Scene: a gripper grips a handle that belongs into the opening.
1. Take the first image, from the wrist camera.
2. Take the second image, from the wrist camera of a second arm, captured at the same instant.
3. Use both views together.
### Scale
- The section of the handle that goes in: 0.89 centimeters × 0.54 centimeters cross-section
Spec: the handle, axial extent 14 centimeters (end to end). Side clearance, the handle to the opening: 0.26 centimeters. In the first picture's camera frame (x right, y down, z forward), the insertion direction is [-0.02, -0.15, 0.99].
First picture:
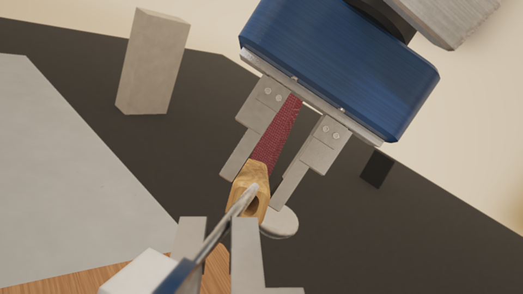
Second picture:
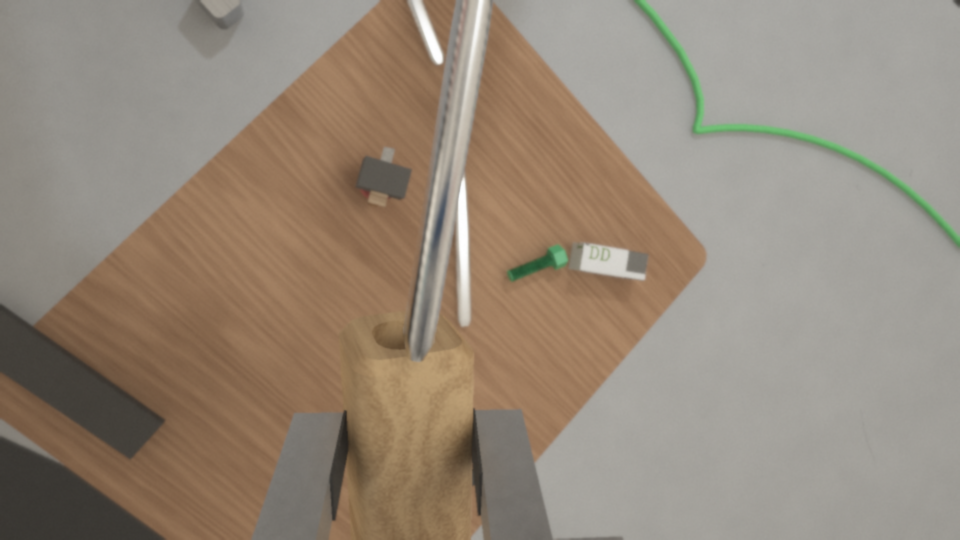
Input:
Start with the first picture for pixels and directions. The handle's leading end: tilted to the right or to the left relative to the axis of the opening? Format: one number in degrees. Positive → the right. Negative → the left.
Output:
9
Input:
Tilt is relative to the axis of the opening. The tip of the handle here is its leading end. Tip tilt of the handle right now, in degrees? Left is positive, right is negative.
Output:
-9°
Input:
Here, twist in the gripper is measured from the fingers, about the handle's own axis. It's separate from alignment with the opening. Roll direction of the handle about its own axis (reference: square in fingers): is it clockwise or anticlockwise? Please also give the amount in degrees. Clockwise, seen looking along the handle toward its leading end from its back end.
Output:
Clockwise, 22°
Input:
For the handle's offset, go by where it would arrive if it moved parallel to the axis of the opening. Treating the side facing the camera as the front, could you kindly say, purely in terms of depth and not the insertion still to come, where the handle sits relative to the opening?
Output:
In front of it
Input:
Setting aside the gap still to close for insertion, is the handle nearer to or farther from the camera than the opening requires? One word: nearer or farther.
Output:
nearer
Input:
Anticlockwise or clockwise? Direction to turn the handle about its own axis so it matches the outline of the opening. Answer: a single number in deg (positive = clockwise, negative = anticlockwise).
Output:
-7
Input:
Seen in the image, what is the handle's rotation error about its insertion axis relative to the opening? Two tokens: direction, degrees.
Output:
clockwise 7
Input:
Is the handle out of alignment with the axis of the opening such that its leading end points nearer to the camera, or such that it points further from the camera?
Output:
Further
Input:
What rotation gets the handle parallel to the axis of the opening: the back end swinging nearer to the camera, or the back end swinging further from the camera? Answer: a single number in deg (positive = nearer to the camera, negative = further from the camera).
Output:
-3
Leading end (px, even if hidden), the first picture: (254, 188)
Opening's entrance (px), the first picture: (249, 204)
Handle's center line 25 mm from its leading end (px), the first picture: (246, 198)
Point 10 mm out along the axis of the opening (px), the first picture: (249, 210)
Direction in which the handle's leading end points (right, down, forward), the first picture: [0.13, -0.08, 0.99]
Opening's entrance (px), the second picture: (399, 334)
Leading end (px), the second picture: (415, 355)
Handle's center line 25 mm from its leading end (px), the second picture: (436, 226)
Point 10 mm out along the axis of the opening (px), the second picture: (398, 288)
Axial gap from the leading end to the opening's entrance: 0.4 mm
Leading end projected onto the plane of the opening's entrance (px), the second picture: (415, 357)
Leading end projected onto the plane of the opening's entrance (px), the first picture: (254, 188)
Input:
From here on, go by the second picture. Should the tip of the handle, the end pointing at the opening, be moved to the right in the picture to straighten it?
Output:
Yes
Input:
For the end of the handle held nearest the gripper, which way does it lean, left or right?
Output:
right
